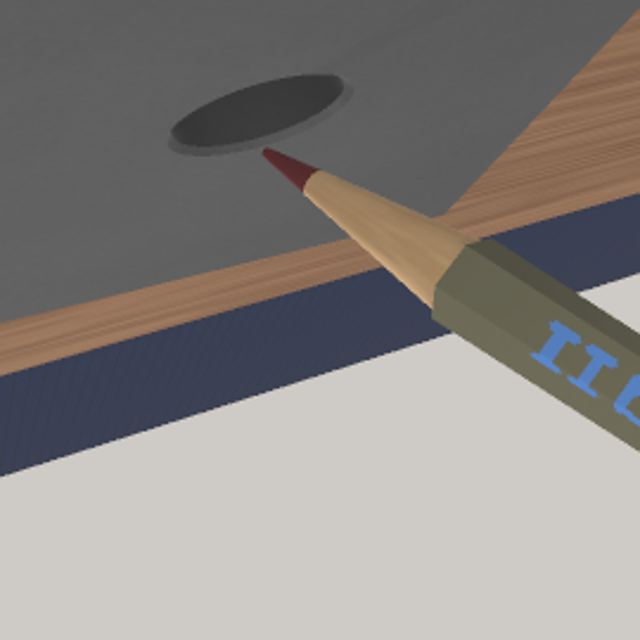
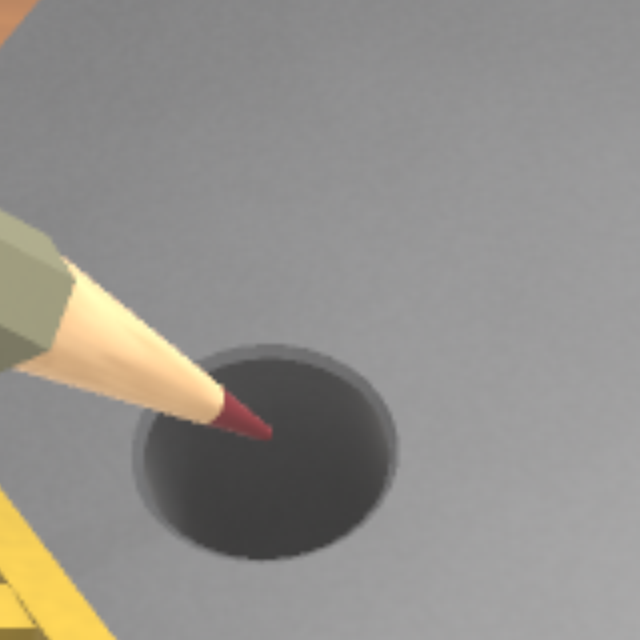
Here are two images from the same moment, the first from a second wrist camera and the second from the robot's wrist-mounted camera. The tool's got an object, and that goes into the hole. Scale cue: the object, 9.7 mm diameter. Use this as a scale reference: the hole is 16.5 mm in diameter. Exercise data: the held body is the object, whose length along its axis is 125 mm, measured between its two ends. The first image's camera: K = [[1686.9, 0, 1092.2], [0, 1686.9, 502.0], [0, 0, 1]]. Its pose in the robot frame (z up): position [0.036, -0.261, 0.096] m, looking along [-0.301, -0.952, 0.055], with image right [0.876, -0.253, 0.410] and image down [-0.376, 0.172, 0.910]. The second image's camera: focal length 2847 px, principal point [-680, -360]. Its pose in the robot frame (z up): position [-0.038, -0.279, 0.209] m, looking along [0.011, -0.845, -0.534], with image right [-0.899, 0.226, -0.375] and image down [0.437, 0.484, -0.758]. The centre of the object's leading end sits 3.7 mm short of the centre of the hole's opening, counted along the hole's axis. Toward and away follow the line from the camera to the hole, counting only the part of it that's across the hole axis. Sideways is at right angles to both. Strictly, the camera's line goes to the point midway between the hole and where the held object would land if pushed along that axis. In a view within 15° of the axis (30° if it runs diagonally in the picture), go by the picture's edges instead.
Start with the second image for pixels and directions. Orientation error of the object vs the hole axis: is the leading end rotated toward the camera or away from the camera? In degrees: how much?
0°

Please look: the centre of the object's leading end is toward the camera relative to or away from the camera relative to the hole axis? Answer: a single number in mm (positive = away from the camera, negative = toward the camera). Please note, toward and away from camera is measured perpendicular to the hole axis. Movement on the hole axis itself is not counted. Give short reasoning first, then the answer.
The second image: leading end at [266, 434], hole at [262, 450]
The first image: leading end at [265, 151], hole at [262, 116]
Let g be the gap along the axis, d the offset away from the second image's camera, and s the offset to the right in the second image
s ≈ 0.6 mm
In the second image it looks 0.9 mm out along the axis: 0.6 g + 0.8 d = 0.9
In the first image it looks 3.1 mm out along the axis: 0.95 g + 0.29 d + 0.12 s = 3.1
Solving: g = 3.7 mm, d = -1.6 mm
Answer: -1.6

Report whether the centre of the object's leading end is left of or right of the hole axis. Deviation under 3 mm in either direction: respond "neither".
neither

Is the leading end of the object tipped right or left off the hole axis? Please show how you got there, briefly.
Leading end at [266, 434]
20 mm back along its center line: [50, 319]
If it were straight, that would be at [205, 244]
The difference has a component of 171.7 px left
At about 15.77 px/mm, that's 171.7 / 15.77 = 10.9 mm
Its back end leans asin(10.9 / 20) = 33° that way, so its leading end points right
Answer: Right
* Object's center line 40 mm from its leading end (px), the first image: [613, 376]
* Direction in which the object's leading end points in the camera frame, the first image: [-0.84, -0.54, -0.01]
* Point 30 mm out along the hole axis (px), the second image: [168, 163]
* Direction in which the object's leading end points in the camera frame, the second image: [0.82, 0.47, 0.33]
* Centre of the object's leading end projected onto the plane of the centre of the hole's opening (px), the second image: [277, 467]
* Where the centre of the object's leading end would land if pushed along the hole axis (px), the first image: [248, 116]

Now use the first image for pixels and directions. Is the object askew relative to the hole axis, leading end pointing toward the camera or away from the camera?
Away

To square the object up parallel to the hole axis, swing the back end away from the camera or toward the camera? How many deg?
Away, 14°

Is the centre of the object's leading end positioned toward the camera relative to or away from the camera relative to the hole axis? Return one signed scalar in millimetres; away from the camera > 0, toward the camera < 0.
-1.3

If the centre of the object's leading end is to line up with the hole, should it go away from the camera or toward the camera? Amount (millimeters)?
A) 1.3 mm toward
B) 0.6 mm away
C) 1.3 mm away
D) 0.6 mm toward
C
